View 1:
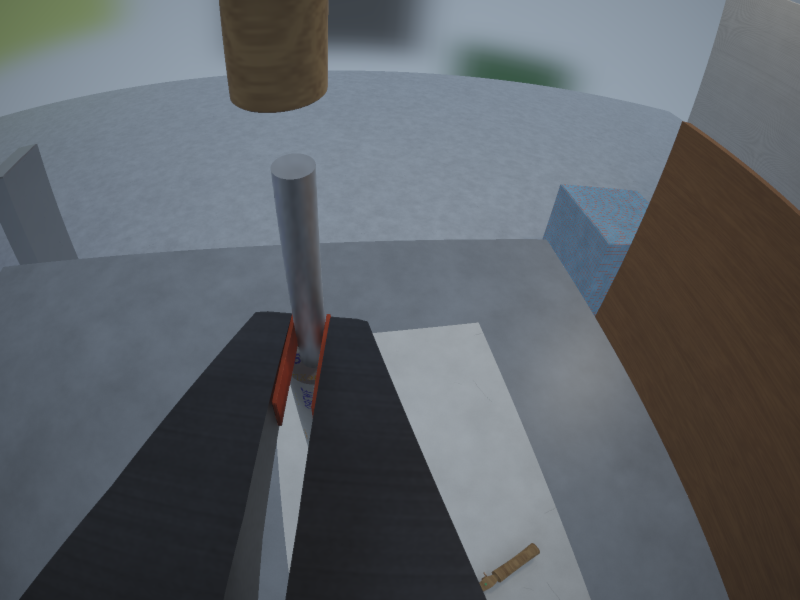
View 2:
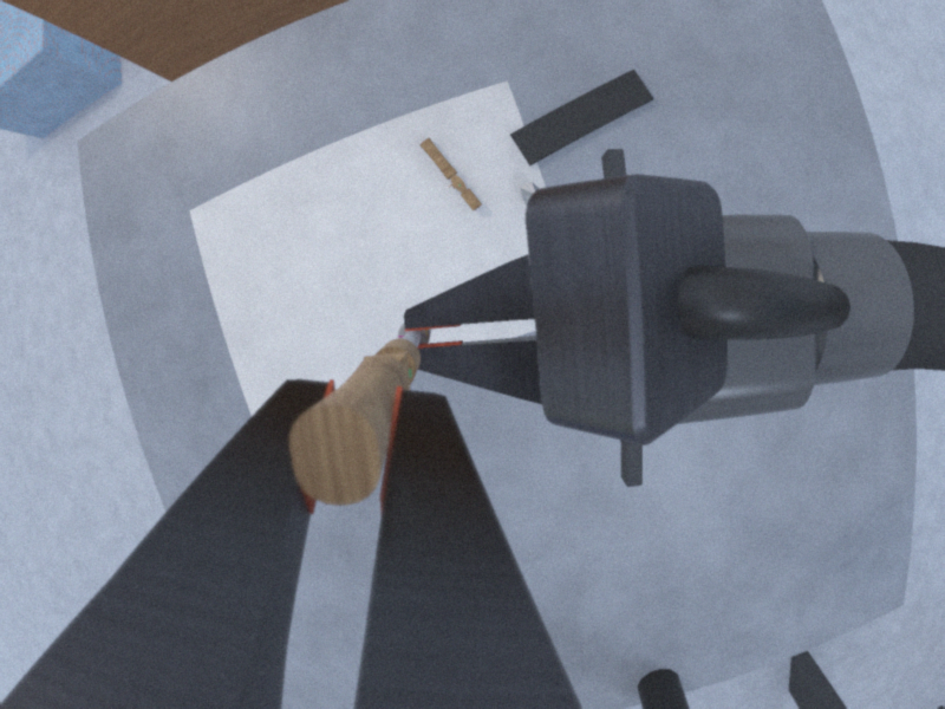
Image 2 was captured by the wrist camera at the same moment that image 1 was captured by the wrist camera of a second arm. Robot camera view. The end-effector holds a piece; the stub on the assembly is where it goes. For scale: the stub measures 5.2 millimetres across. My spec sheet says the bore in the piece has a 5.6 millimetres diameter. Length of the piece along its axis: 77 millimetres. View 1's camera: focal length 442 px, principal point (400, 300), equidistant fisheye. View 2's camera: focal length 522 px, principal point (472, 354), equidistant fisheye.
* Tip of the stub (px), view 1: (293, 165)
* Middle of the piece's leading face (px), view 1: (278, 92)
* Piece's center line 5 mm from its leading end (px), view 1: (276, 48)
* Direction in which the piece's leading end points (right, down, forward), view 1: [-0.08, 0.62, 0.78]
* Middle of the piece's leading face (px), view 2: (400, 358)
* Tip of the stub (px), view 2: (406, 349)
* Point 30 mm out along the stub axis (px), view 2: (397, 364)
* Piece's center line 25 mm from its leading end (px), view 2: (388, 375)
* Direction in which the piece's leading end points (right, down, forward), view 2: [-0.04, -0.13, 0.99]
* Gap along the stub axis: 9 mm
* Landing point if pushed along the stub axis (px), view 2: (402, 354)
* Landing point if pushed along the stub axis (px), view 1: (284, 160)

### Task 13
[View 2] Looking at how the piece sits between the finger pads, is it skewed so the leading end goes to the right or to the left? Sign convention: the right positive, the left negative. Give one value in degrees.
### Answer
0

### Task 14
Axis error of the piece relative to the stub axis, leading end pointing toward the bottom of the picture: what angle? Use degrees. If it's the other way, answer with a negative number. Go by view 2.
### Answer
-1

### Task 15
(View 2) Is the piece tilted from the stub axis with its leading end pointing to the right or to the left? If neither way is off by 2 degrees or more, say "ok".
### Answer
ok

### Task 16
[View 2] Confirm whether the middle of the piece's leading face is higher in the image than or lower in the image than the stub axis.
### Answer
Lower

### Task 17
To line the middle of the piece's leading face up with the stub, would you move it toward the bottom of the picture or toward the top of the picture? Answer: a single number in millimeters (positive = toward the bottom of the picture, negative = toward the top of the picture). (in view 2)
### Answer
-1
